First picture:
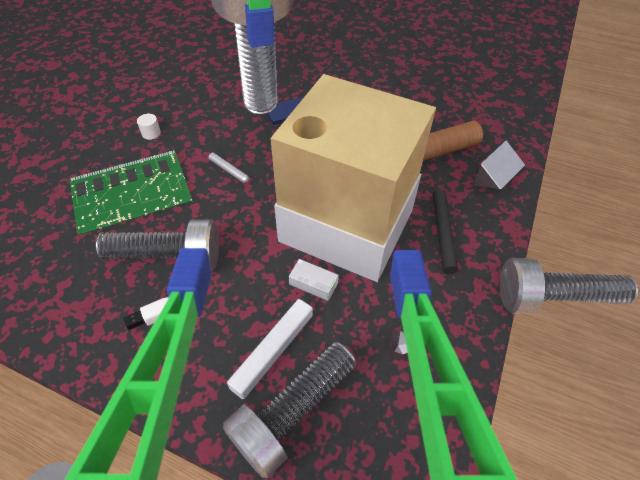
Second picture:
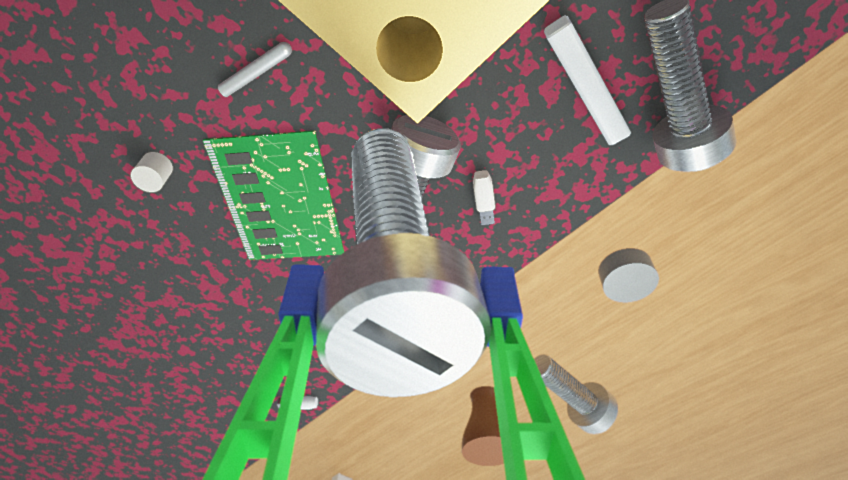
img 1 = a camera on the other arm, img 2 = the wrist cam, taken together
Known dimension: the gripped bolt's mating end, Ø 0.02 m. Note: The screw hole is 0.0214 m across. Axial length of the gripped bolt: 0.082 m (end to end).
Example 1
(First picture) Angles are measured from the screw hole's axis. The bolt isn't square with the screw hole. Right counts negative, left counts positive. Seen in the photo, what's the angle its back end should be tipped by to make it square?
2°

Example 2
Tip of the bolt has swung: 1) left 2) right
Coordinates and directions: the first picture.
1

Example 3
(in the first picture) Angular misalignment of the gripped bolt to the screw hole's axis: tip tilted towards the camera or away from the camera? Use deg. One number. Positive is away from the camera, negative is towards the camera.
8

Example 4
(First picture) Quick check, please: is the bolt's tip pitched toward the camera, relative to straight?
No

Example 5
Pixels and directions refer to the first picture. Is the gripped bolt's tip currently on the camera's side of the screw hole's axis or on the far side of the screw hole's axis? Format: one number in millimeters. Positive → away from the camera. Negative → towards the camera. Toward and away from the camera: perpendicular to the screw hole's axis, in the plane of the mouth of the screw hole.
2
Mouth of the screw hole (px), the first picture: (309, 127)
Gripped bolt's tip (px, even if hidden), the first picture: (260, 102)
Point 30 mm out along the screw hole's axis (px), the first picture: (309, 86)
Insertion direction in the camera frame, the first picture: [0.00, 0.61, 0.79]
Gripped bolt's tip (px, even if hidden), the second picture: (381, 154)
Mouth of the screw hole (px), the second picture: (409, 50)
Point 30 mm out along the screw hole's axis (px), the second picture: (405, 90)
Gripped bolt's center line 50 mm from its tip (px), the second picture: (394, 253)
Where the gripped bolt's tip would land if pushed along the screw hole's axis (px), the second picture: (385, 127)
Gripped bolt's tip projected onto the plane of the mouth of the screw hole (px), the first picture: (263, 127)

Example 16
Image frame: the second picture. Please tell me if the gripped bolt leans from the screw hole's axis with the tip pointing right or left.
Left
